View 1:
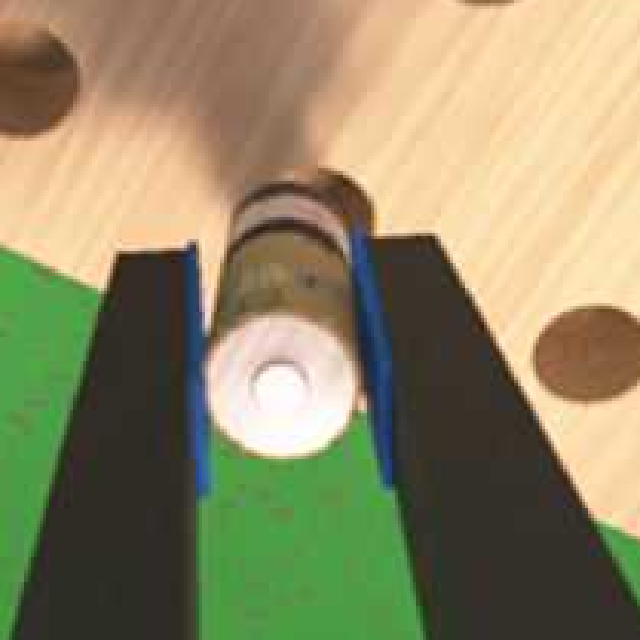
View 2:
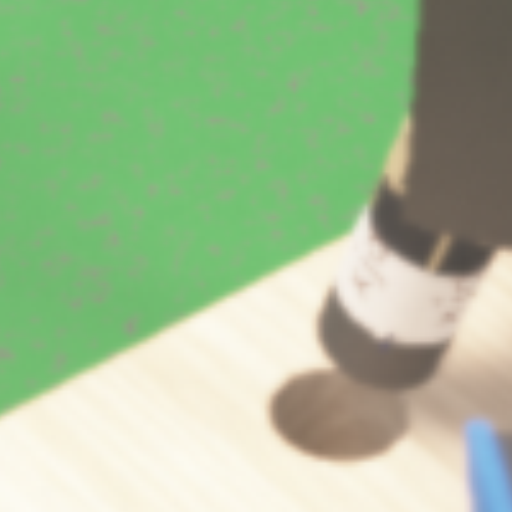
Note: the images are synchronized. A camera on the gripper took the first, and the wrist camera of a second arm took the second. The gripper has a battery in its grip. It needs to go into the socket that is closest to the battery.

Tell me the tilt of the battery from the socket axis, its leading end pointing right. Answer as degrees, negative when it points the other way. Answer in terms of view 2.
-14
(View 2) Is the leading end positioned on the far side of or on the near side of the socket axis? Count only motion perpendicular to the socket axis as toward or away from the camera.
Far side
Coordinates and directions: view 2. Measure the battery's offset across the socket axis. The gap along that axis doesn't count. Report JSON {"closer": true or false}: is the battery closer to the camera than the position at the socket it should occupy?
{"closer": false}
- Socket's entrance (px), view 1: (313,223)
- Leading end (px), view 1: (287,238)
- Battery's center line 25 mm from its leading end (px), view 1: (284,300)
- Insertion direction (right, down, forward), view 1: [0.07, -0.45, 0.89]
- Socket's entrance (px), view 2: (338,411)
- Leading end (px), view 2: (375,343)
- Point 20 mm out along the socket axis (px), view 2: (354,273)
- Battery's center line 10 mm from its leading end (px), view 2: (406,280)
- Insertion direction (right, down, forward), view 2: [0.00, 0.74, 0.68]
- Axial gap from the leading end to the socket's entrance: 8.1 mm
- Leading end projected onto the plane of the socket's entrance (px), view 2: (368,398)
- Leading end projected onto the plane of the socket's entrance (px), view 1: (286,206)
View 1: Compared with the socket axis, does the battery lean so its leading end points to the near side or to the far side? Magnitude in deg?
Far side, 14 degrees
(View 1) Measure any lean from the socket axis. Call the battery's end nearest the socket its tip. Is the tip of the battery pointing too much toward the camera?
No
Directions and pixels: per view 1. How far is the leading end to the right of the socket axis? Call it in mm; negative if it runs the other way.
-3.3
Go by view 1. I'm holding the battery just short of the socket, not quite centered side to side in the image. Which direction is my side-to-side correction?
Rightward.
